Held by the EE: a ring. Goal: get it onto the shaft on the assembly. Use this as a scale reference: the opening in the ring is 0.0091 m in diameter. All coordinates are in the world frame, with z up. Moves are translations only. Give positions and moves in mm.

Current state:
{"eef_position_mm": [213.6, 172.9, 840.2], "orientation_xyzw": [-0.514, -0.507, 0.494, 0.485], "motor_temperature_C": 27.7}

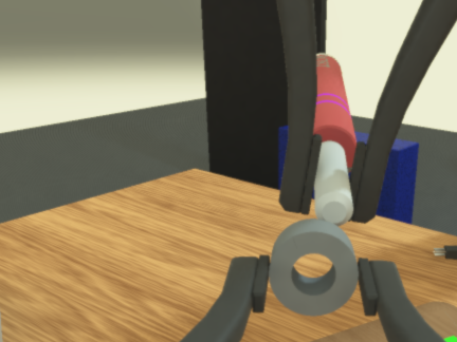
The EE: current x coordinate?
213.6
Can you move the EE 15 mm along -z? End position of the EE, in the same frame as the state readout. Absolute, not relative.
[213.6, 172.9, 825.2]
